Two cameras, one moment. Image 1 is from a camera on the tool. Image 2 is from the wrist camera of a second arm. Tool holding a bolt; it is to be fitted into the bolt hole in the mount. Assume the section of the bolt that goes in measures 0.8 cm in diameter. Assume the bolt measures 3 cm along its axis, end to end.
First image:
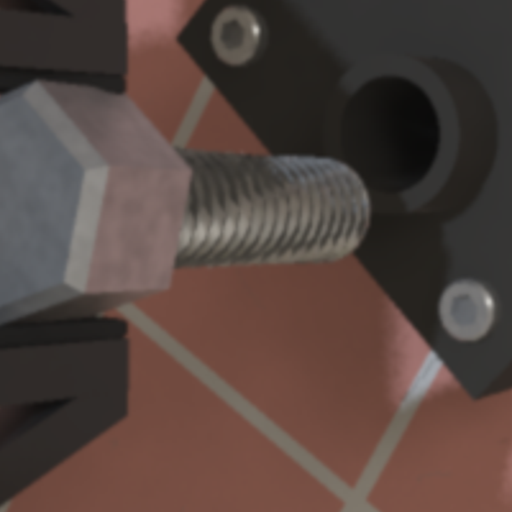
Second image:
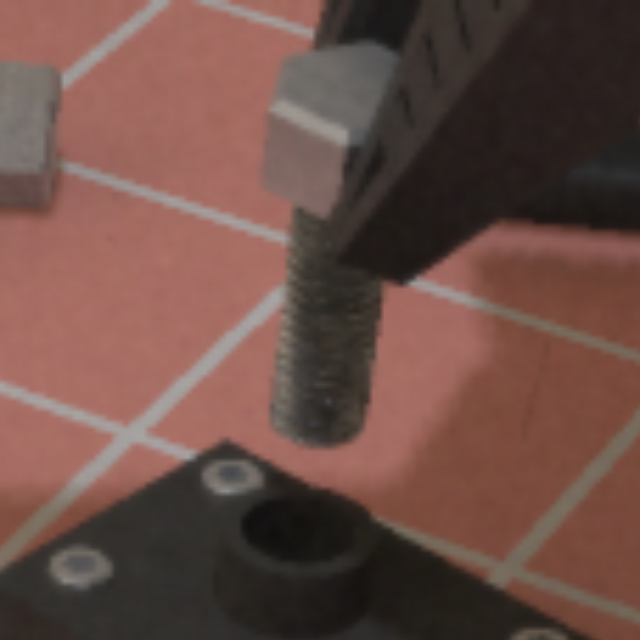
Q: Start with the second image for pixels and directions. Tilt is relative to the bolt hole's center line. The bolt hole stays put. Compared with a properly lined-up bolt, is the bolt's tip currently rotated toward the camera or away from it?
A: The tip is rotated 3° away from the camera.

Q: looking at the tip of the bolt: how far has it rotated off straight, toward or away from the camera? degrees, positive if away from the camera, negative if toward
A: +3°

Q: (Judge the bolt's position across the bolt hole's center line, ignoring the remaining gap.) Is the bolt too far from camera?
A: Yes

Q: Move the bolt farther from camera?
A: No
